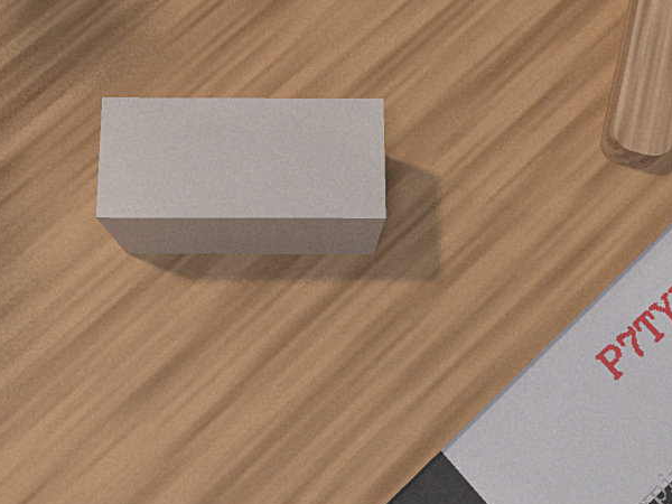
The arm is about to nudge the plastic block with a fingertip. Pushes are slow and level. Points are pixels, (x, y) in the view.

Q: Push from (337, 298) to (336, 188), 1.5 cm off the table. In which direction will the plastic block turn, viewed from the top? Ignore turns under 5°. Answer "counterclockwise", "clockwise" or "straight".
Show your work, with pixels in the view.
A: In the view, it goes mostly up.
The center of mass is at (246, 181). Projected to the push's height, it's at (248, 186).
The push's line passes right of the center of mass.
Pushing up, right of the center of mass, turns it counterclockwise.
Answer: counterclockwise
